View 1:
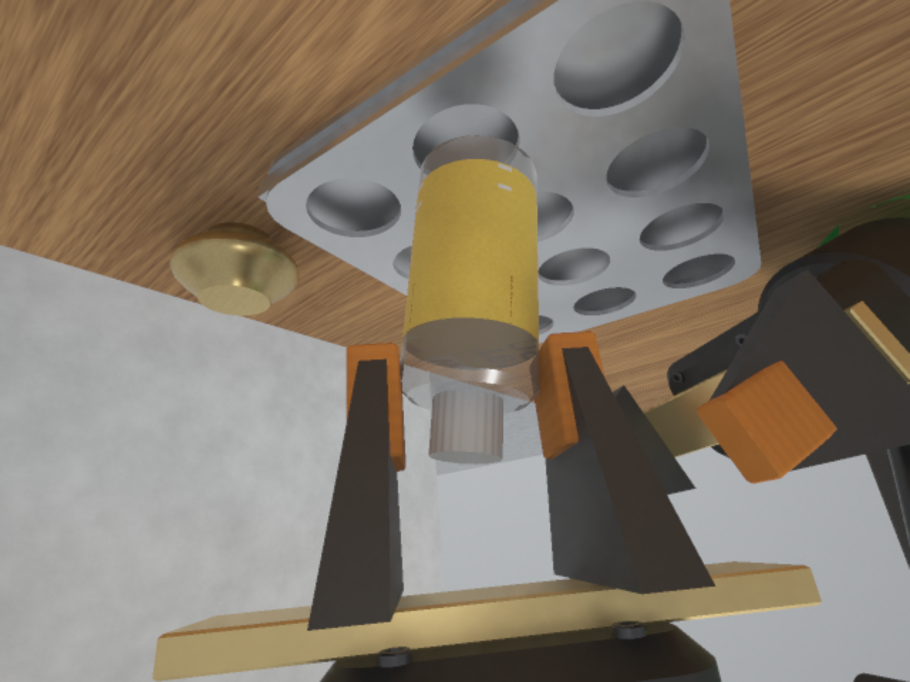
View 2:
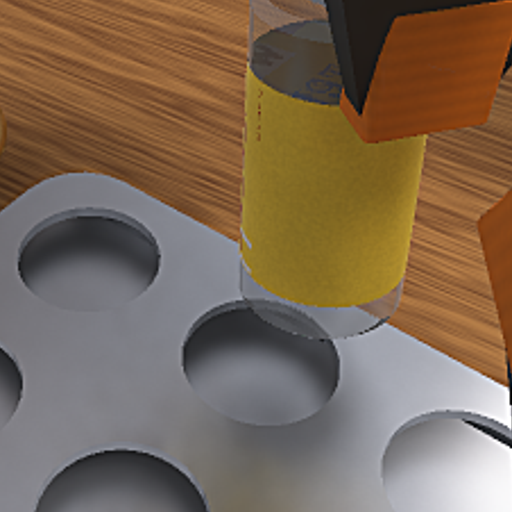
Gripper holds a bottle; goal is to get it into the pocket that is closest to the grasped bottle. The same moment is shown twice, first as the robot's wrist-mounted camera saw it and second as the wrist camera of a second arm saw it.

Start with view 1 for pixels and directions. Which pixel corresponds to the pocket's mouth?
(466,148)

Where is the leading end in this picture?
(478,174)

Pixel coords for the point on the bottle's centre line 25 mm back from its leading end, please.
(474,256)

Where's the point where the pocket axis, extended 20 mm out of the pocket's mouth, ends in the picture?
(473,204)

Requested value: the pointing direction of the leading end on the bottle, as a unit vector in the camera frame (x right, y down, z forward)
[0.05, -0.92, 0.39]

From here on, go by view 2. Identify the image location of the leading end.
(318,291)

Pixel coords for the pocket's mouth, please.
(260,358)

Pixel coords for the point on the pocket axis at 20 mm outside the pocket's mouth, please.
(270,290)

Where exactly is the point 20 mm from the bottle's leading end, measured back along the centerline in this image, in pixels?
(326,203)

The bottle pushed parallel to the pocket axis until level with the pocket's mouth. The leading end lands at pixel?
(306,351)

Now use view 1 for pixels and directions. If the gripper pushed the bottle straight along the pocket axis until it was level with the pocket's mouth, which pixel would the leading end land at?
(471,122)

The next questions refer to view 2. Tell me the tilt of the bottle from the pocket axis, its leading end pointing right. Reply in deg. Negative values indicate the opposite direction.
4

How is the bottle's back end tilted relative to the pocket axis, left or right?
left

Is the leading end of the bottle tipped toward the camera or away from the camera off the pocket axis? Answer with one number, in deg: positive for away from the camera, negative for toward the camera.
-7

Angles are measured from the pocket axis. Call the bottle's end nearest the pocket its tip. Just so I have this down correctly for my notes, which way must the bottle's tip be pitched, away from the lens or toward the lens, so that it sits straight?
Away

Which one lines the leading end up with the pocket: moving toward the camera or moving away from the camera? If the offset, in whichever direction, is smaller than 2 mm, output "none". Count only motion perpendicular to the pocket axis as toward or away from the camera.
toward

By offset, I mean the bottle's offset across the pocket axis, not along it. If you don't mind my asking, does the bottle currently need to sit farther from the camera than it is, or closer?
closer
